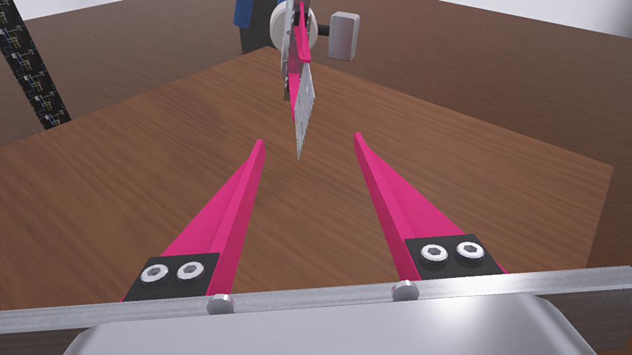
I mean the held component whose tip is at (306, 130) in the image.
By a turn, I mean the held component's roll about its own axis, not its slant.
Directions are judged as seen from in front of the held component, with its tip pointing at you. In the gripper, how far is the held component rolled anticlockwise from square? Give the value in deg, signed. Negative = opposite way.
-5
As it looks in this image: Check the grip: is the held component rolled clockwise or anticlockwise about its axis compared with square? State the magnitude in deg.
5° clockwise
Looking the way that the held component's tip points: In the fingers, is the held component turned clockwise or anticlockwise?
Anticlockwise
